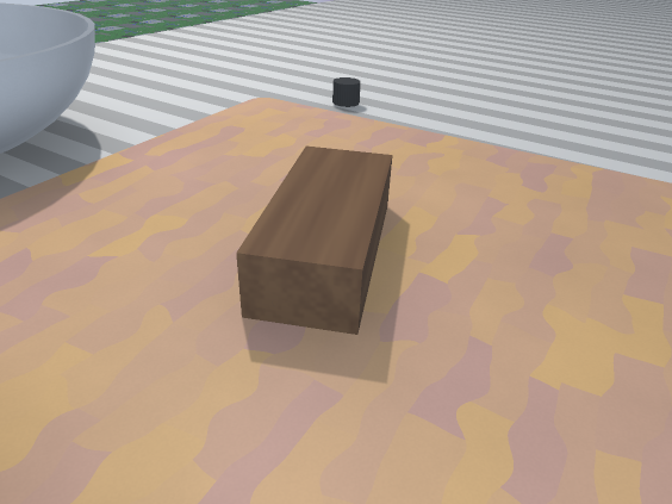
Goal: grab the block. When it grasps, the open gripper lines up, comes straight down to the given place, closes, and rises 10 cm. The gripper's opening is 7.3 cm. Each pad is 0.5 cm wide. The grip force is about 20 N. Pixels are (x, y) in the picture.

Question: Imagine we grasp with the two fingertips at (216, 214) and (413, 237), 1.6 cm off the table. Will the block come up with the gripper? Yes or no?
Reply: Yes
